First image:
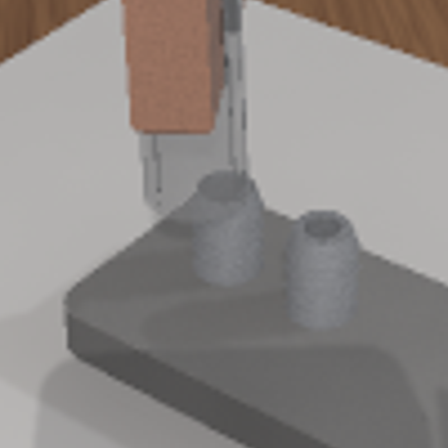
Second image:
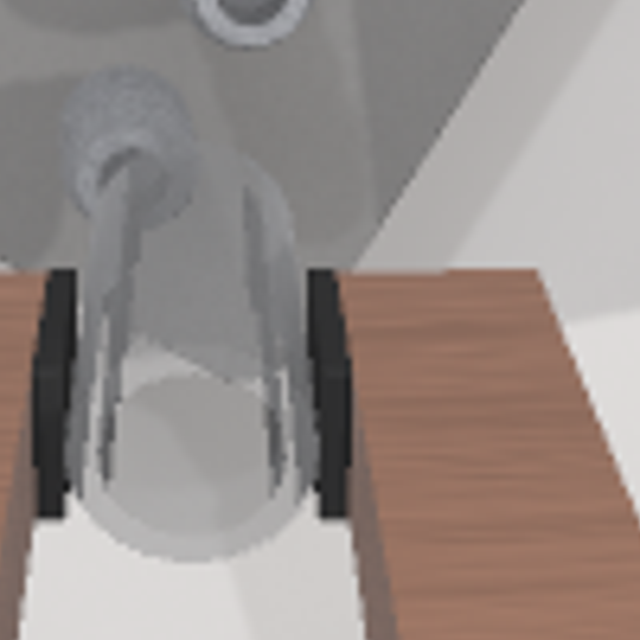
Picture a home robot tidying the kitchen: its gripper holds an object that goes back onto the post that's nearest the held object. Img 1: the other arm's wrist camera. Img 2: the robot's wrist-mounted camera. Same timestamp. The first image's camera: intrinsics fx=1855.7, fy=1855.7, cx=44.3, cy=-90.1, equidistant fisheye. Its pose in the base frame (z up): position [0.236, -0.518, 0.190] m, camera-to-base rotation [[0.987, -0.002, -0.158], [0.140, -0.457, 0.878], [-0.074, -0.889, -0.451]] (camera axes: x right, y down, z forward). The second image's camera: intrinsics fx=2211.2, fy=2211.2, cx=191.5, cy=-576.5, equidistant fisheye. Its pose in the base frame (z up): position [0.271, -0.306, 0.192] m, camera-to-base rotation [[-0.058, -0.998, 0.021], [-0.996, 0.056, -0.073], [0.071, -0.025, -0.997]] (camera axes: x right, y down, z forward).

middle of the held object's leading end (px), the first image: (196, 195)
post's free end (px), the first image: (226, 186)
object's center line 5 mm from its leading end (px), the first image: (195, 164)
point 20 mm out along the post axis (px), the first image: (223, 62)
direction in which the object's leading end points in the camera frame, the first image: [0.08, 0.92, 0.38]
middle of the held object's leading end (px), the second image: (192, 232)
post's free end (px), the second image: (133, 181)
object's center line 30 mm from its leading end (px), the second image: (192, 411)
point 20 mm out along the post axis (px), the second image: (147, 279)
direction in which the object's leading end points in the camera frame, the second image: [0.00, 0.00, 1.00]
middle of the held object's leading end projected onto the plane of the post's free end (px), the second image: (190, 227)
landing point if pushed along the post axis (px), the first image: (197, 202)
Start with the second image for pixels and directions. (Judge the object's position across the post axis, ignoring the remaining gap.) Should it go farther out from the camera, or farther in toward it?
Farther in toward the camera, 4.2 mm.
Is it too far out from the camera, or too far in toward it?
Too far out from the camera, 4.2 mm.
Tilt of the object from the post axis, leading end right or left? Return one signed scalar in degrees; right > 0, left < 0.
4
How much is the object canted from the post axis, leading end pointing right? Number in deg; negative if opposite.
4
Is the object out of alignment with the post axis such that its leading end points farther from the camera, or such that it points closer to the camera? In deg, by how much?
closer, 1°
